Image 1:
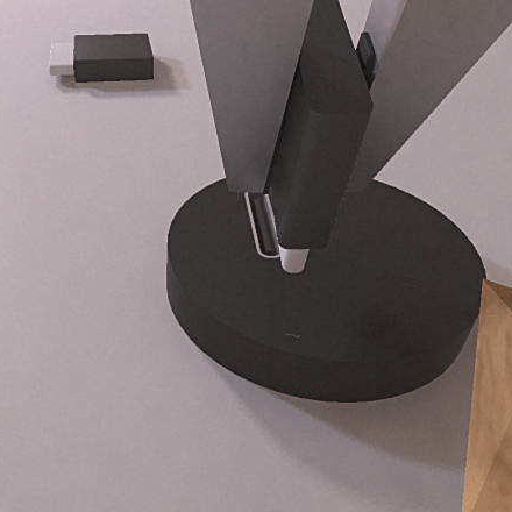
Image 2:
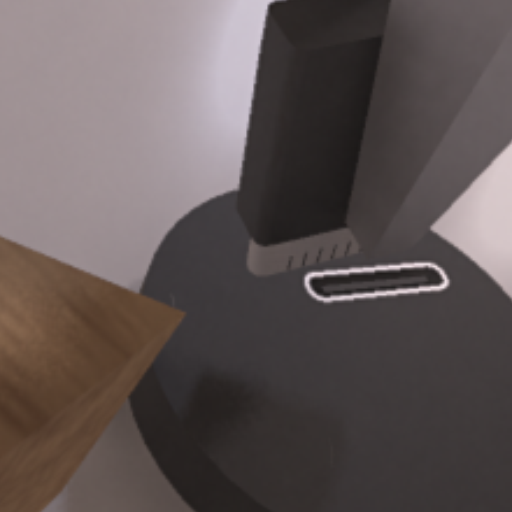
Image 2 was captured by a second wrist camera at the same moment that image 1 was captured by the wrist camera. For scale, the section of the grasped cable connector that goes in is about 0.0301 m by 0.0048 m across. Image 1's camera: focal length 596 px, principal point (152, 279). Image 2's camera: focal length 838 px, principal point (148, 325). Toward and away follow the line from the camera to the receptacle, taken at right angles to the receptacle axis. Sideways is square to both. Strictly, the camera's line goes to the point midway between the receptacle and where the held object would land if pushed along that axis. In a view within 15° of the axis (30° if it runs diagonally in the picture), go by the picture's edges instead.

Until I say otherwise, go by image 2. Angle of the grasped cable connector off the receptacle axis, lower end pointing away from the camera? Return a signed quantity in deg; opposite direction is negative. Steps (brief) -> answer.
Lower end at (331, 248)
10 mm back along its center line: (344, 206)
If it were straight, that would be at (358, 206)
The difference has a component of 6.5 px closer to the camera
At about 3.86 px/mm, that's 6.5 / 3.86 = 1.7 mm
Its rear end leans asin(1.7 / 10) = 10° that way, so its lower end points farther from the camera
=> +10
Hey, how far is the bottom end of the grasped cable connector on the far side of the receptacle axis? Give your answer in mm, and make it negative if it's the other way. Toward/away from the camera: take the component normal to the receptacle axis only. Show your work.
Image 2: lower end at (331, 248), receptacle at (378, 281)
Image 1: lower end at (285, 221), receptacle at (262, 221)
Let g be the gap along the axis, d the offset away from image 2's camera, and s the offset to the right in image 2
s ≈ -10.0 mm
In image 2 it looks 0.2 mm out along the axis: 0.78 g + 0.63 d + 0.02 s = 0.2
In image 1 it looks 5.1 mm across the axis (right is positive): -0.78 d + 0.62 s = 5.1
Solving: g = 12.2 mm, d = -14.5 mm
=> -14.5
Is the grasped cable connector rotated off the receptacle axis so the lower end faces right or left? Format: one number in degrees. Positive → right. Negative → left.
+10
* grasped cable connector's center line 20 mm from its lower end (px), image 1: (299, 158)
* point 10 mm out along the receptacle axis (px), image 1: (267, 189)
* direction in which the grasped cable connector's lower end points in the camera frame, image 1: [0.03, 0.57, 0.82]
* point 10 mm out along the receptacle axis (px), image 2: (404, 245)
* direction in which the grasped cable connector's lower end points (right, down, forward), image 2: [-0.02, 0.58, 0.81]
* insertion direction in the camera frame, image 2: [-0.26, 0.60, 0.76]
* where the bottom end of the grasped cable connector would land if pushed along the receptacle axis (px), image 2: (302, 294)
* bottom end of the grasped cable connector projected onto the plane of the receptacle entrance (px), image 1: (277, 261)
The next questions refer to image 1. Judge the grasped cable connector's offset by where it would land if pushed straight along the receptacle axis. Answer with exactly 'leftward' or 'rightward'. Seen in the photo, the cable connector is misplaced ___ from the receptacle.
rightward
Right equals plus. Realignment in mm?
-5.4 mm
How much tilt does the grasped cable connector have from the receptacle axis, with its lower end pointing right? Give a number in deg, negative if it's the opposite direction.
-2
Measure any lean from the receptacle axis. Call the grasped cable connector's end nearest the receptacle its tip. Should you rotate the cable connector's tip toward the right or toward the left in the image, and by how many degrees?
Toward the right, 2°
